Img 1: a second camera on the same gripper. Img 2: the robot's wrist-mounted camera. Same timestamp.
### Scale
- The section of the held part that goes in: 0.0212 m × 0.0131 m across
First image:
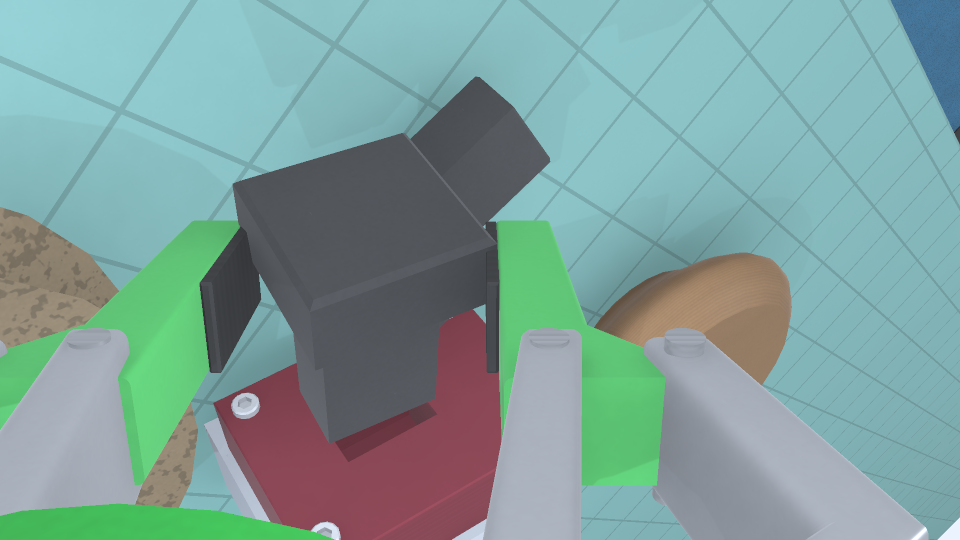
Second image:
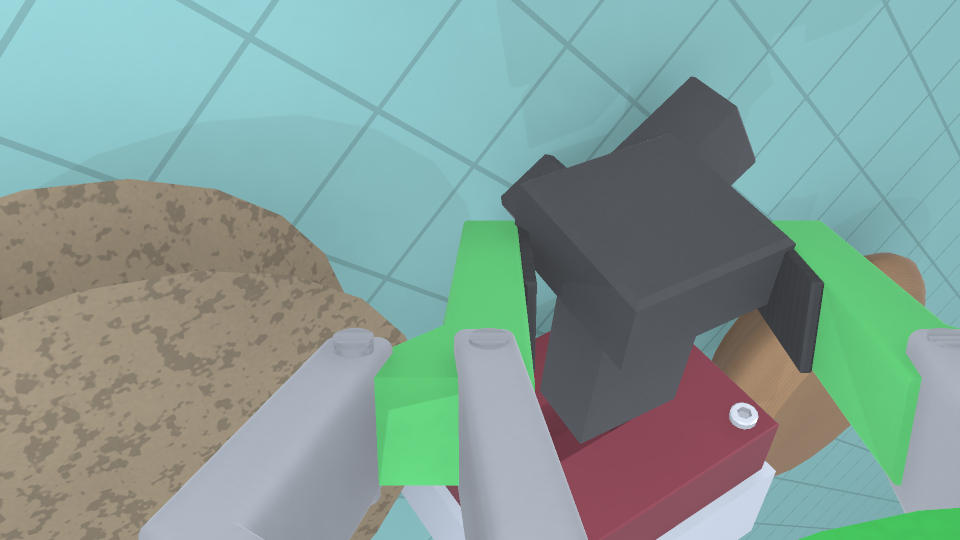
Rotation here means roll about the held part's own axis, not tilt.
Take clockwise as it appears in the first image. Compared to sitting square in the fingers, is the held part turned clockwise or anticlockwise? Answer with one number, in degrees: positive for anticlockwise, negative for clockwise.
30
